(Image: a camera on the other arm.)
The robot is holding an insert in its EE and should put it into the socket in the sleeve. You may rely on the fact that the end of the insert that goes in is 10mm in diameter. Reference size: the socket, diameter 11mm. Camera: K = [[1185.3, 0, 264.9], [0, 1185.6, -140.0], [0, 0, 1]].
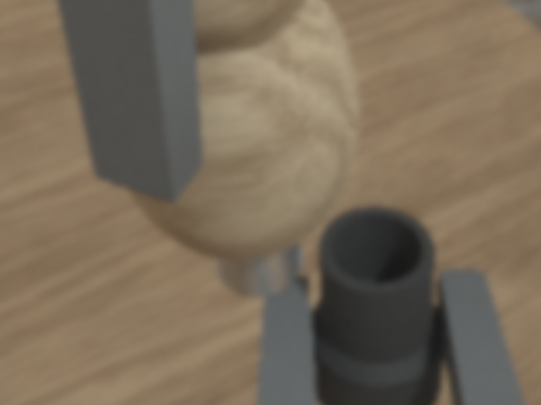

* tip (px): x=260, y=265
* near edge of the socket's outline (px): x=379, y=283
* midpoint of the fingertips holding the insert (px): x=226, y=86
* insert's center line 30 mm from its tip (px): x=222, y=52
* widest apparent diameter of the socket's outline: 92 px
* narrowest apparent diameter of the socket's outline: 69 px
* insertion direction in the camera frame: [0.04, 0.89, 0.46]
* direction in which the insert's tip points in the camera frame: [0.13, 0.89, 0.44]
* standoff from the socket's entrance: 2.4 mm
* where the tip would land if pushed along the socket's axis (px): x=261, y=280
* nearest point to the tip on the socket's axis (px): x=376, y=232
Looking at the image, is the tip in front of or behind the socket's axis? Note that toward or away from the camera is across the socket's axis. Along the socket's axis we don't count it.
in front
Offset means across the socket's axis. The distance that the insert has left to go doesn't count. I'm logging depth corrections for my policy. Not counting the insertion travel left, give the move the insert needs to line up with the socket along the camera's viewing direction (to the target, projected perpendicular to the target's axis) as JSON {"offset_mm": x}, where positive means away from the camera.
{"offset_mm": 4.7}
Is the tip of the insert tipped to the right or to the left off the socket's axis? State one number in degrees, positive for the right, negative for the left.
5.2
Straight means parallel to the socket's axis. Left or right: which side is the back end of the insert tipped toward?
Left
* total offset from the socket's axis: 14.4 mm
